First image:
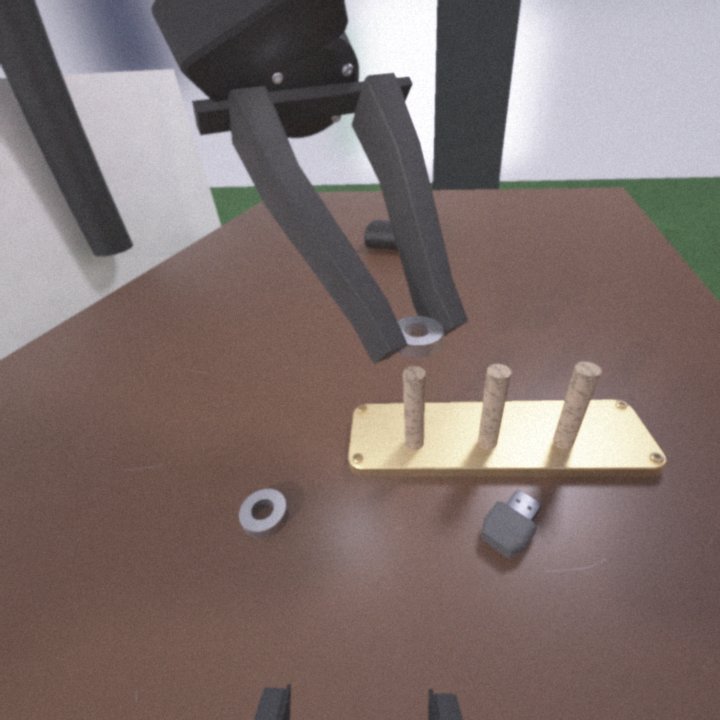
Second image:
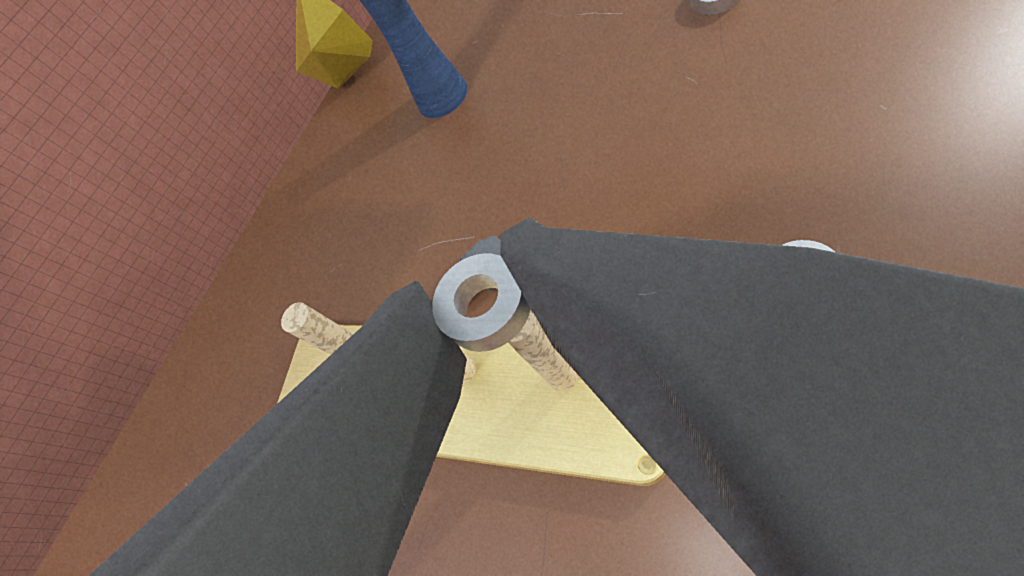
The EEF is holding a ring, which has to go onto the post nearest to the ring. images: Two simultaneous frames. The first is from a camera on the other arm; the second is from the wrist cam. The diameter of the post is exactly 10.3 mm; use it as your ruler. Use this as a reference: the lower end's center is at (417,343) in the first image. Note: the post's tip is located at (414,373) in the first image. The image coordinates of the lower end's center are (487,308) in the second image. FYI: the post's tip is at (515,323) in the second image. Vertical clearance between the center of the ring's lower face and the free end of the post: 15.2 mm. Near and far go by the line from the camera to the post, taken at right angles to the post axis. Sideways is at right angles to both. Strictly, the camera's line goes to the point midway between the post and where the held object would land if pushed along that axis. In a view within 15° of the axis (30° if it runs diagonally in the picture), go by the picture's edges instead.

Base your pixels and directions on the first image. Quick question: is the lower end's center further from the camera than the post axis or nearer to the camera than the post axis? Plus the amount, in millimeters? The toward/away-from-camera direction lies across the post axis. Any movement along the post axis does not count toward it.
further, 3 mm
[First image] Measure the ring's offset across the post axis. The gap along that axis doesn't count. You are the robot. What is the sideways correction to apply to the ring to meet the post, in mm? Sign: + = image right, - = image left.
-1 mm
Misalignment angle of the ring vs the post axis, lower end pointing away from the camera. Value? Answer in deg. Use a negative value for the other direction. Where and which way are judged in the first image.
1
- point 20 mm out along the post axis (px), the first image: (414,337)
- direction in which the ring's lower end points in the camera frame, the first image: [0.07, 0.78, 0.62]
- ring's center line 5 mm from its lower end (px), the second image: (479,299)
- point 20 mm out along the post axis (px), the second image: (487,290)
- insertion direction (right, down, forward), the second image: [0.35, 0.42, 0.83]
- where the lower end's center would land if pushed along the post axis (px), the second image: (509,331)
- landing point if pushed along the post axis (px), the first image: (417,369)
